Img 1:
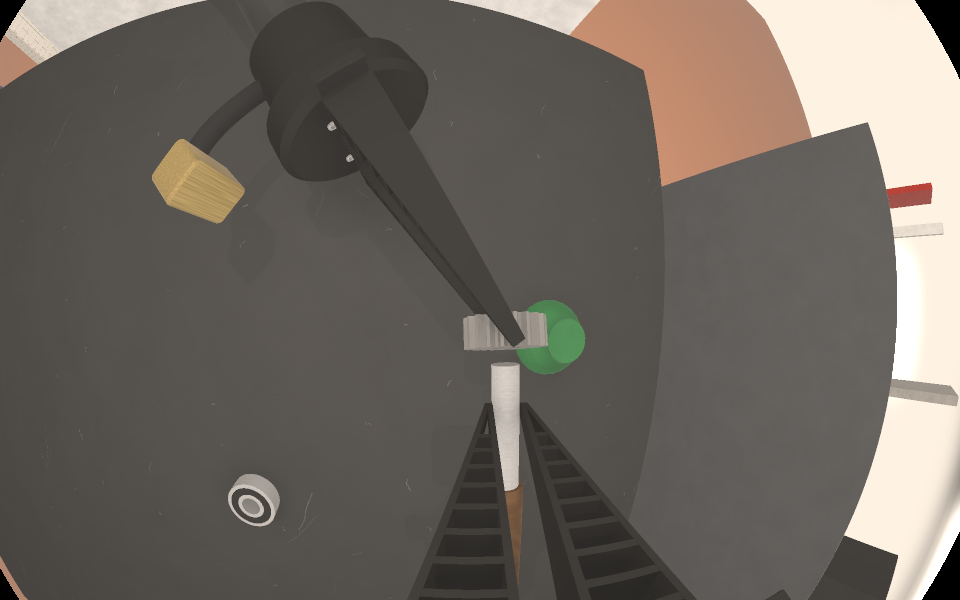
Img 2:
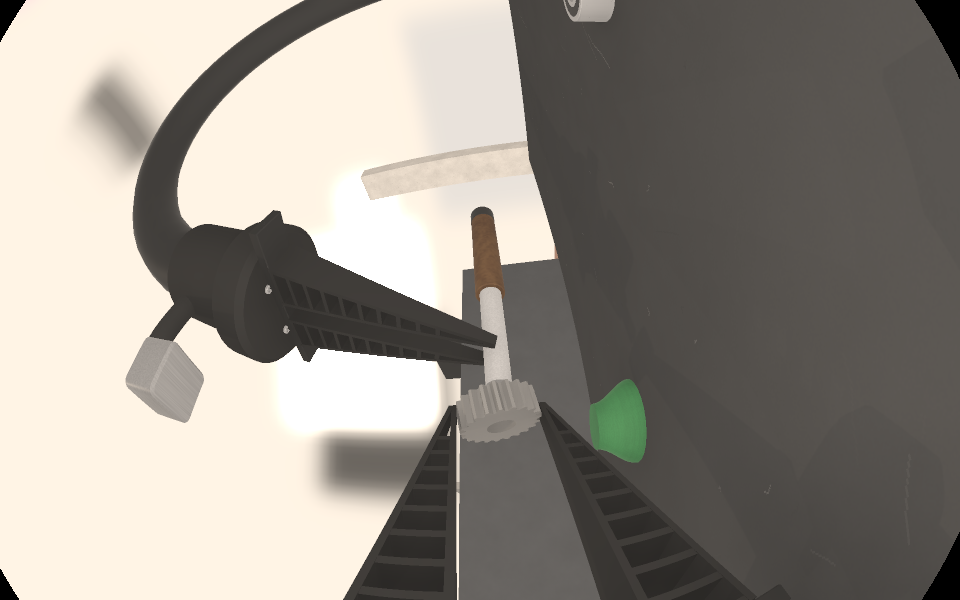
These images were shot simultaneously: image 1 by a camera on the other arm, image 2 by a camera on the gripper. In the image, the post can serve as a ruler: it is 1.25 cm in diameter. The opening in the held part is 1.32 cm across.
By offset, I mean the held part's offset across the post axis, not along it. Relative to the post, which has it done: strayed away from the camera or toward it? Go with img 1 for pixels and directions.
toward

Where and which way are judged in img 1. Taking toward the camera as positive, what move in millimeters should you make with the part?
-2.4 mm

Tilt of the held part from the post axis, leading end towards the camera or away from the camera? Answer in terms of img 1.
towards

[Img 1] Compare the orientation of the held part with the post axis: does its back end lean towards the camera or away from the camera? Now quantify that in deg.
away, 9°
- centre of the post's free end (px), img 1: (505, 364)
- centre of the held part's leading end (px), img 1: (505, 348)
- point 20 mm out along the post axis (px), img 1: (504, 319)
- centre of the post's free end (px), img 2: (498, 386)
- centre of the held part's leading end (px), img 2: (494, 400)
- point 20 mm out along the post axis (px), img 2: (502, 425)
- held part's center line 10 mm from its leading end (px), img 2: (499, 420)
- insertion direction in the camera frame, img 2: [-0.03, -0.72, 0.69]
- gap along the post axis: 7.5 mm
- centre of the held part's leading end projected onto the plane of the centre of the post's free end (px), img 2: (493, 386)
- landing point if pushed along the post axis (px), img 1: (506, 365)
